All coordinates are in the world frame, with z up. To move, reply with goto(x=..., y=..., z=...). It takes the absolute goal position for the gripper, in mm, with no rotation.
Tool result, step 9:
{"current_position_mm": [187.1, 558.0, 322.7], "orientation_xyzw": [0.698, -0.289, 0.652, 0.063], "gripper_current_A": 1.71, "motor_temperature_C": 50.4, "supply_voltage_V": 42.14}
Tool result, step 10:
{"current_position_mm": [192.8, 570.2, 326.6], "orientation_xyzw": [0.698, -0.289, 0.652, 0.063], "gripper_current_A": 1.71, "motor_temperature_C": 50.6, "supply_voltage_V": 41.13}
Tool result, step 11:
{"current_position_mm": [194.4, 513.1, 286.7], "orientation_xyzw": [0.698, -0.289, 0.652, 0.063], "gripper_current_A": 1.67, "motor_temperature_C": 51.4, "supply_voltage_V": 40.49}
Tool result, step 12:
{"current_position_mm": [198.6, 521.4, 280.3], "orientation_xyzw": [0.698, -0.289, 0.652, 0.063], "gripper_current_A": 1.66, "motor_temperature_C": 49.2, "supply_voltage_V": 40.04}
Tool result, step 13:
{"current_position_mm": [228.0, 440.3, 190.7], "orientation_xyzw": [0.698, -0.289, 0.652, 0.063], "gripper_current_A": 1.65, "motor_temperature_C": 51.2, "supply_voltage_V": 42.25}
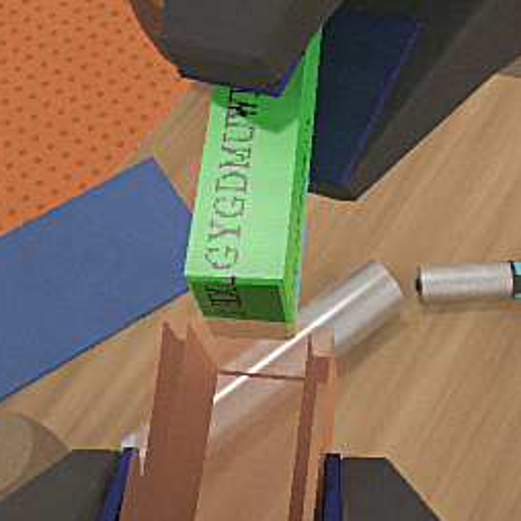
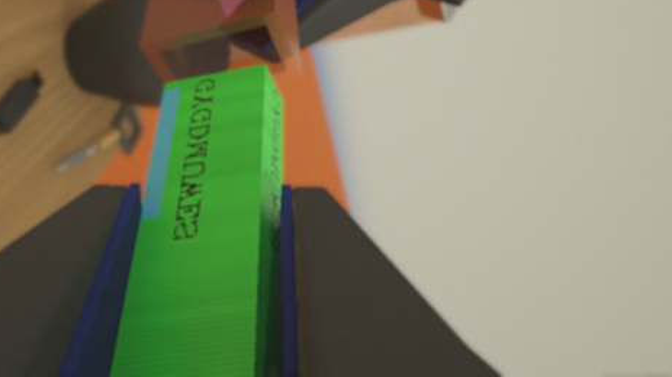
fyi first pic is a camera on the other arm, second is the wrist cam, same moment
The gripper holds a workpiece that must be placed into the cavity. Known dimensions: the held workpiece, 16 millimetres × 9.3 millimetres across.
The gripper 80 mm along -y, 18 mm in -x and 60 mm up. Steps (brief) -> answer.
Now at [228.0, 440.3, 190.7]
Move by [-18.0, -80.0, 60.0]
x: 228.0 - 18.0 = 210.0
y: 440.3 - 80.0 = 360.3
z: 190.7 + 60.0 = 250.7
=> goto(x=210.0, y=360.3, z=250.7)

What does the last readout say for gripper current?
1.65 A

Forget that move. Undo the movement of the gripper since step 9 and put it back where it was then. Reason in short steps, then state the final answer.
Now at [228.0, 440.3, 190.7]
Move by [-40.9, 117.7, 132.0]
x: 228.0 - 40.9 = 187.1
y: 440.3 + 117.7 = 558.0
z: 190.7 + 132.0 = 322.7
=> goto(x=187.1, y=558.0, z=322.7)
